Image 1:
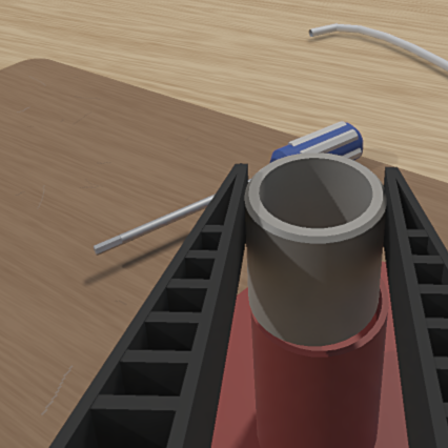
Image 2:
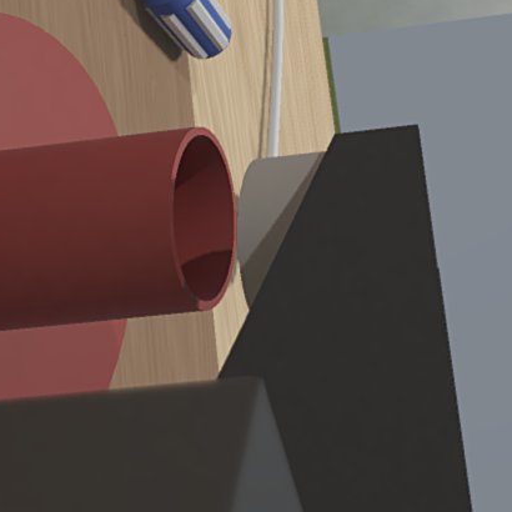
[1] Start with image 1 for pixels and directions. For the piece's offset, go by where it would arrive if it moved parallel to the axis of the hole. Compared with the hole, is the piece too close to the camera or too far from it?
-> Too close

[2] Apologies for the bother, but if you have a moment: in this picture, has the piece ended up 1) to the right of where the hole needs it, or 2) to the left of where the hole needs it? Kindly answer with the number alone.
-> 2

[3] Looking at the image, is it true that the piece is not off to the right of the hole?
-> Yes
